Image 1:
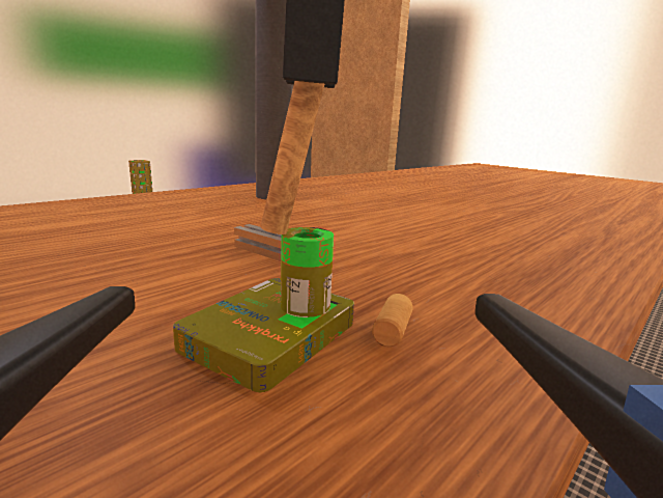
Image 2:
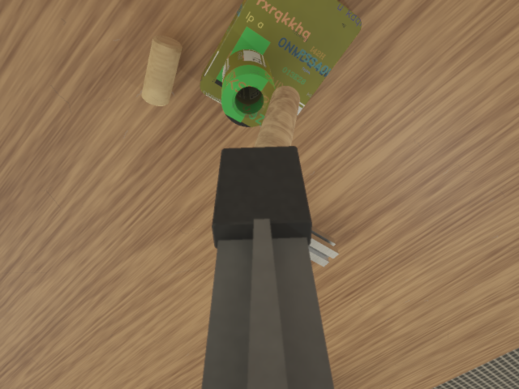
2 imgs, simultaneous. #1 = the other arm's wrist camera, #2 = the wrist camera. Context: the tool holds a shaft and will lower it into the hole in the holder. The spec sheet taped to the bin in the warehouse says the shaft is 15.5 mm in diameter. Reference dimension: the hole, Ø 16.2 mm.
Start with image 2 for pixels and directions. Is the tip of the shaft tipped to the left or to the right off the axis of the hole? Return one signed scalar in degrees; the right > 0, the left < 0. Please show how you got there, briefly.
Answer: Tip at (285, 99)
30 mm back along its center line: (278, 124)
If it were straight, that would be at (293, 123)
The difference has a component of 14.1 px to the left
At about 2.08 px/mm, that's 14.1 / 2.08 = 6.8 mm
Its tail end leans asin(6.8 / 30) = 13° that way, so its tip points to the right
Answer: 13
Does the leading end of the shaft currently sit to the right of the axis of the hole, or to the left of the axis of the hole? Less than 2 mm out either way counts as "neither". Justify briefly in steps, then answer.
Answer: Tip at (285, 99), hole at (249, 101)
Gap along the axis ≈ 1.9 mm
Pushed straight in, it lands at (285, 98)
Its miss has a component of 35.9 px to the right
Scale that way ≈ 1.82 px/mm
Offset = 35.9 / 1.82 = 19.7 mm
Answer: Right
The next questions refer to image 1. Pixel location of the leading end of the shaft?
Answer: (273, 229)
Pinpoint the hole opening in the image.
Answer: (307, 233)
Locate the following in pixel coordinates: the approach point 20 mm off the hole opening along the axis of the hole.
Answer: (308, 199)
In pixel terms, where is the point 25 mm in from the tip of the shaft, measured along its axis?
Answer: (283, 188)
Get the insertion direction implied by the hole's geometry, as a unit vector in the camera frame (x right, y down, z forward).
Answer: [-0.05, 0.95, 0.30]
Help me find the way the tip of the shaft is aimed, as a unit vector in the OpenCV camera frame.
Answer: [-0.27, 0.93, 0.27]
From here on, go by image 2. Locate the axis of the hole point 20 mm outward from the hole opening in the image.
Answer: (251, 117)
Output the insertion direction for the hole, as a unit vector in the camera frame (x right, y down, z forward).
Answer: [-0.07, -0.58, 0.81]
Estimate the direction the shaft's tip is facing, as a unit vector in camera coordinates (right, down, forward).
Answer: [0.16, -0.60, 0.79]
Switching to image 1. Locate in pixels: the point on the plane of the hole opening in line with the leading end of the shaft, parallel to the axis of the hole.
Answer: (273, 233)
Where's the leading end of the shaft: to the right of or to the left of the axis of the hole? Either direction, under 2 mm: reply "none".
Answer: Left
